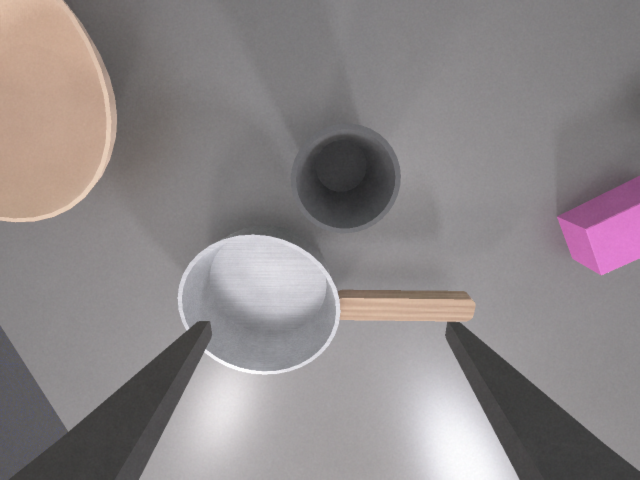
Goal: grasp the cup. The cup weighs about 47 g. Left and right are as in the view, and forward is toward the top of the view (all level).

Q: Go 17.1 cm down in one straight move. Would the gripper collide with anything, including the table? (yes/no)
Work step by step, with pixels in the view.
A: Path of the gripper's tip: (327, 328) to (327, 194)
Height above the table: 20.1 cm to 3.0 cm
After 13.0 cm, a finger hits the cup at (382, 211).
Answer: yes
